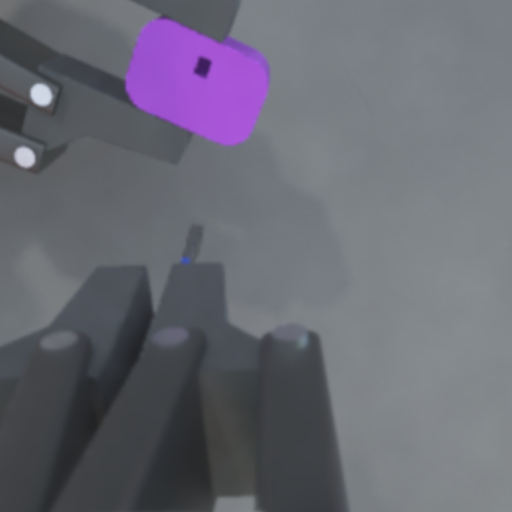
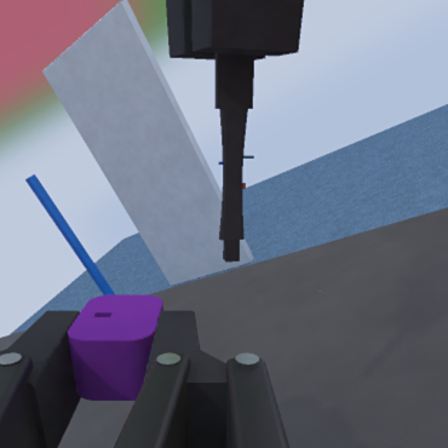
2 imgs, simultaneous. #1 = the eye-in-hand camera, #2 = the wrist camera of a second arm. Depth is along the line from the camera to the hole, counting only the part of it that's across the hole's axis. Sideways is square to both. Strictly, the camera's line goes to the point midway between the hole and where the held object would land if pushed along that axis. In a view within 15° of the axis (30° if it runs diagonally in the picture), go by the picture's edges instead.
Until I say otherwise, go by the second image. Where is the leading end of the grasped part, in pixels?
(231, 260)
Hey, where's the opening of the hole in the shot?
(102, 314)
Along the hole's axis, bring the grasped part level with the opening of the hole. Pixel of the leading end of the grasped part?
(230, 298)
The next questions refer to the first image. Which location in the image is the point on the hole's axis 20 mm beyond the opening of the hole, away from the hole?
(191, 82)
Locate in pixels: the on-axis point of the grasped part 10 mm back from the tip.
(192, 248)
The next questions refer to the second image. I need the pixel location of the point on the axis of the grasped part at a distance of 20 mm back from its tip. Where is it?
(232, 179)
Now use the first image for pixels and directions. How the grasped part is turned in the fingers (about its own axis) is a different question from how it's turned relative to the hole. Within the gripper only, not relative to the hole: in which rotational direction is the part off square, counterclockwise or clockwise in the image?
Clockwise
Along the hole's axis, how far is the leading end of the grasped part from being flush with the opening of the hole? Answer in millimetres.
10.5 mm
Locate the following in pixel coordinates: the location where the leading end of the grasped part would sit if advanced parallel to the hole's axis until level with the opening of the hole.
(202, 216)
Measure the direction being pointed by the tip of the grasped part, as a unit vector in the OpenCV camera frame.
[-0.02, -0.49, 0.87]
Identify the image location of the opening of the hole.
(202, 67)
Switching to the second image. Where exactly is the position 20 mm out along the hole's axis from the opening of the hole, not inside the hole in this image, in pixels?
(93, 234)
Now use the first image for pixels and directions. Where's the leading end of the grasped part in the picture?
(197, 232)
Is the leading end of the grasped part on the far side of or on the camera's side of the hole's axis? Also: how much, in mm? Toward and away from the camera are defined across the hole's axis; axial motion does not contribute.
31.8 mm to the far side
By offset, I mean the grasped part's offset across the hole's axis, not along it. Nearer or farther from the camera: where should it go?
nearer
